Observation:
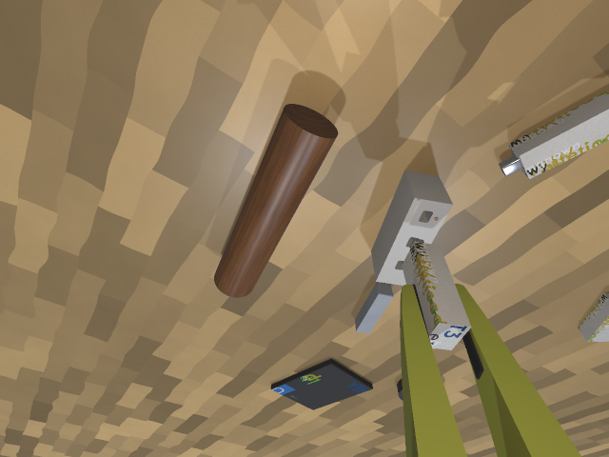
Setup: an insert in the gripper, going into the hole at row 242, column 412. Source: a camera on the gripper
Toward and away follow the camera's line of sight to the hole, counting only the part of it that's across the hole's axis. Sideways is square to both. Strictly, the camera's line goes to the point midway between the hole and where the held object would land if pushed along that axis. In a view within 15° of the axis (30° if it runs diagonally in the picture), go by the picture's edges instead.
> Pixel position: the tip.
[416, 243]
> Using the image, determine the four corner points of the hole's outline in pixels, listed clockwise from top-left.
[410, 236], [419, 238], [414, 248], [405, 246]
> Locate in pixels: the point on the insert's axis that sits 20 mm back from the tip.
[426, 275]
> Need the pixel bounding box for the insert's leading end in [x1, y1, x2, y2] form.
[409, 237, 424, 249]
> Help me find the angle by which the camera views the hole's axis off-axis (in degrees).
44.5
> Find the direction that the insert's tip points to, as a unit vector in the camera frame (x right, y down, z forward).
[0.02, -0.64, 0.77]
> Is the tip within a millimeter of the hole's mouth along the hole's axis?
no
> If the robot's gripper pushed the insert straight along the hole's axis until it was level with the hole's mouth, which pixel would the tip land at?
[412, 229]
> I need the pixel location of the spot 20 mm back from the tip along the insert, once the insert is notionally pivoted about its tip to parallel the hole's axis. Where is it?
[426, 275]
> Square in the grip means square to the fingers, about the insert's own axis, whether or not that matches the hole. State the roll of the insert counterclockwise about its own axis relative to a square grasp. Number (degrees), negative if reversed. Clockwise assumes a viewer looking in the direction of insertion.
-13.9
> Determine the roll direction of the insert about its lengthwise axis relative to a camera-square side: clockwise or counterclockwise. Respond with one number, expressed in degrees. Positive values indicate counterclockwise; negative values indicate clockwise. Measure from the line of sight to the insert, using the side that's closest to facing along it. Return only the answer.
-33.6
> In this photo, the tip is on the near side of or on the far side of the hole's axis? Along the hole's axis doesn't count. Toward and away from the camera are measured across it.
near side
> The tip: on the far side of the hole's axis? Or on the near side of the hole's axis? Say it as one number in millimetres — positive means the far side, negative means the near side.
-9
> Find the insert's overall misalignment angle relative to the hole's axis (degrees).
0.1
